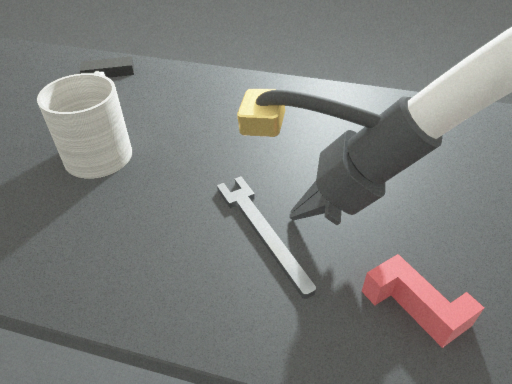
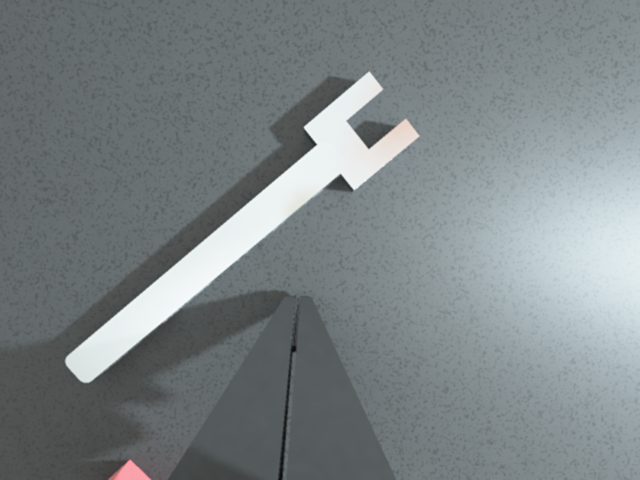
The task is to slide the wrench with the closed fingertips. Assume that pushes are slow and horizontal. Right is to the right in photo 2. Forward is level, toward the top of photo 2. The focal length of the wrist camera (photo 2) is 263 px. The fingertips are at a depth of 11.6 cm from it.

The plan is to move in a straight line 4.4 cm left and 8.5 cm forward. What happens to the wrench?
It slides, and turns counterclockwise by about 20° (seen from above).

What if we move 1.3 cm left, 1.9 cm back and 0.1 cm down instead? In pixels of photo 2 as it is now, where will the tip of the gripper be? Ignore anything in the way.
(269, 341)
